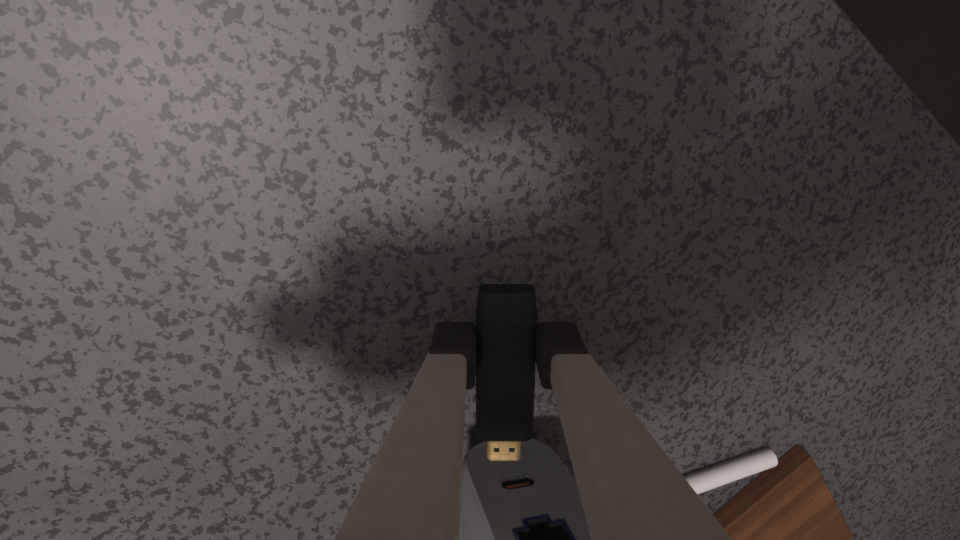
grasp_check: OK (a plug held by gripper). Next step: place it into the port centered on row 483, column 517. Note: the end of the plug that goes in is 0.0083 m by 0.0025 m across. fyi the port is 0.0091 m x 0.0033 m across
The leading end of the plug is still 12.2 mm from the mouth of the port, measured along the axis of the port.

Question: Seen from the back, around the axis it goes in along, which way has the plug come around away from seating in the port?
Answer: Clockwise
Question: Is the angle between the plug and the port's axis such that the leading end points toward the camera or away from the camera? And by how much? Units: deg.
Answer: toward, 2 degrees
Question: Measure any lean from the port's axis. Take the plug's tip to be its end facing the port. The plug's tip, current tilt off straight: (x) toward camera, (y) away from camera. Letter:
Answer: x
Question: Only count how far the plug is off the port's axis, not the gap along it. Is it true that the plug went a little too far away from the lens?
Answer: No
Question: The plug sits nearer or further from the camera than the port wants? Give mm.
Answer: Nearer, 5.7 mm.
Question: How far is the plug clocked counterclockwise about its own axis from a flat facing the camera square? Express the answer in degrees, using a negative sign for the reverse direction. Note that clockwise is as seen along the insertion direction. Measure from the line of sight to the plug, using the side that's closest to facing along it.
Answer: +3
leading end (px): (503, 458)
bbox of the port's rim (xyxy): [501, 476, 533, 489]
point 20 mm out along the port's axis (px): (525, 420)
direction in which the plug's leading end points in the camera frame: [0.00, 0.96, 0.30]
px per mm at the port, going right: 3.8
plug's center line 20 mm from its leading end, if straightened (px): (511, 389)
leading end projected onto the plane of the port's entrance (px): (499, 496)
